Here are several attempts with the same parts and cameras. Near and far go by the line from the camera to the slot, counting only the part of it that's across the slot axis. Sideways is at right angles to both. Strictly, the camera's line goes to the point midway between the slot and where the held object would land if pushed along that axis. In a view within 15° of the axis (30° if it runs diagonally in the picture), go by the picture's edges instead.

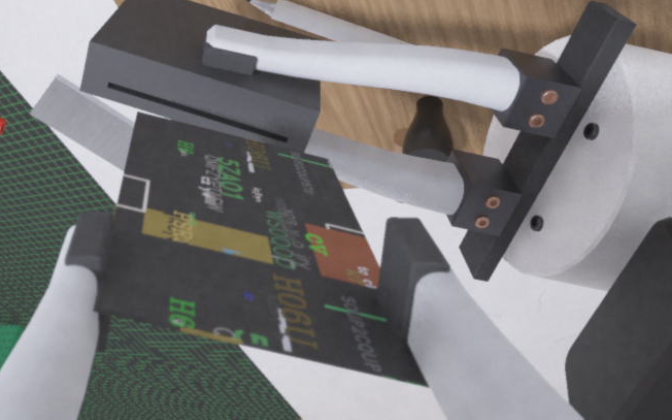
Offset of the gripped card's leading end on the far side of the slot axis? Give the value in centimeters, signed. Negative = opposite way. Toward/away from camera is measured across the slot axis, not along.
-0.31
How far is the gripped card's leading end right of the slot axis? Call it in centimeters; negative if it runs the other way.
1.18
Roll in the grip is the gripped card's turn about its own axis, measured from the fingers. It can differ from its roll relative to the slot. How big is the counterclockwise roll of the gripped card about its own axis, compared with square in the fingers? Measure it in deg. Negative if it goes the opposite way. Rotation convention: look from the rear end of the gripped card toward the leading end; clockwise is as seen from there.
-14.0
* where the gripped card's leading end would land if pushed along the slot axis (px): (238, 114)

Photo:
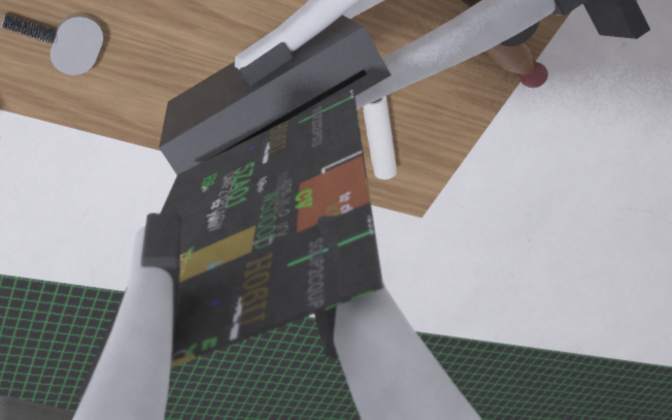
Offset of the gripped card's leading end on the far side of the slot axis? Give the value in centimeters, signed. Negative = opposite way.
-0.29
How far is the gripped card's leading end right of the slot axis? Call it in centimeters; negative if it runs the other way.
-0.69
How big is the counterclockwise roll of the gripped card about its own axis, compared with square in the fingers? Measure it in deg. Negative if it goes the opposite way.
32.4
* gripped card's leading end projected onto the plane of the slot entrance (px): (256, 119)

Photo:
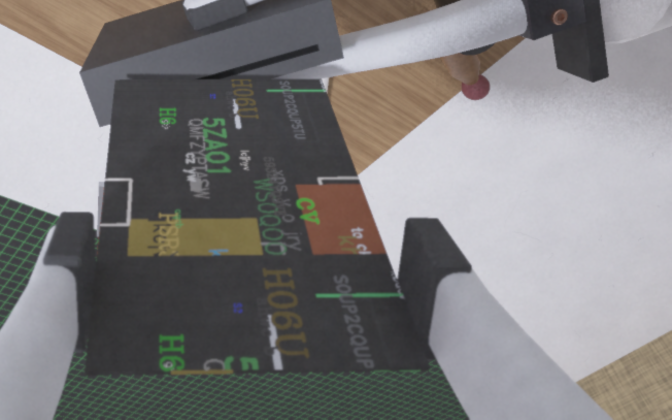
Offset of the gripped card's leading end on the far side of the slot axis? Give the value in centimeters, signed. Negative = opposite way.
-0.03
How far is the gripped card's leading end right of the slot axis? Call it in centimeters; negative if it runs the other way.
-0.01
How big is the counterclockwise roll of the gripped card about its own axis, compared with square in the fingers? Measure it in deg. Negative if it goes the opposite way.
-0.3
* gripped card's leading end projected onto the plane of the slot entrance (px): (217, 75)
